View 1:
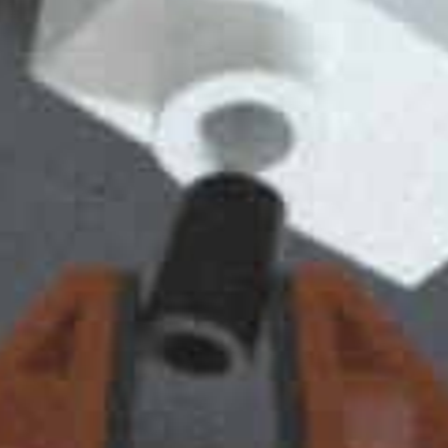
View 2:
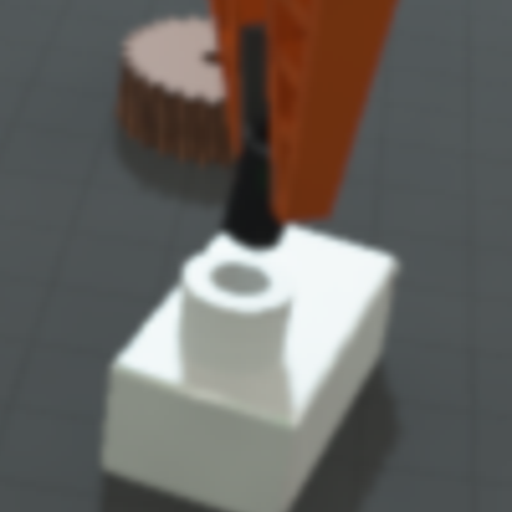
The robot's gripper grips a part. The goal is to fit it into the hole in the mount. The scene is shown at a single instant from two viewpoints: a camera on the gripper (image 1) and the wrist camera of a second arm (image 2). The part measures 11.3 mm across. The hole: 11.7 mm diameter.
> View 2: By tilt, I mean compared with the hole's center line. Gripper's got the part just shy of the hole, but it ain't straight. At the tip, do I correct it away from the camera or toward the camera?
Toward
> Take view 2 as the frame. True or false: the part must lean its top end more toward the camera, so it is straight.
False
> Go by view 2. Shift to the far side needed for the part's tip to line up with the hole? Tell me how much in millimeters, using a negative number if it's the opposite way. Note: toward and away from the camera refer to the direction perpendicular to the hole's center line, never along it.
1
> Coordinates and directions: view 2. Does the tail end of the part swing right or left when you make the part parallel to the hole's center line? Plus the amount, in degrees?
Left, 6 degrees
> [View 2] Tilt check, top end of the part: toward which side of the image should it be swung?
Left
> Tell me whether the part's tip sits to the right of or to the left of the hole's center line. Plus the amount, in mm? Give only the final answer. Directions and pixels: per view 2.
Right, 1 mm
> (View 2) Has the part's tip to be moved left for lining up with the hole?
Yes
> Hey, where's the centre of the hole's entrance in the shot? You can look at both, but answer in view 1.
[242, 138]
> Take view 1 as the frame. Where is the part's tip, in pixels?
[235, 206]
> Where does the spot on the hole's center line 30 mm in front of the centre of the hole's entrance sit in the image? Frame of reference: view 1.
[249, 338]
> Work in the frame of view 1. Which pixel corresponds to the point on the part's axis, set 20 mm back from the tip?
[195, 346]
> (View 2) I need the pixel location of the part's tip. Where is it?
[252, 230]
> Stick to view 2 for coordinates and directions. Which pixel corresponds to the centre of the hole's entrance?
[240, 279]
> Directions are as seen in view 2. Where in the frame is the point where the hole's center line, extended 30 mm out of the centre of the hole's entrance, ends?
[262, 128]
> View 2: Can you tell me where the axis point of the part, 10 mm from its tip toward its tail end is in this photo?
[265, 187]
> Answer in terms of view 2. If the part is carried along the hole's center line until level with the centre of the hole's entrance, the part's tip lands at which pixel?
[245, 281]
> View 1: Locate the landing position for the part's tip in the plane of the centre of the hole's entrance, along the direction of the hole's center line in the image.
[233, 143]
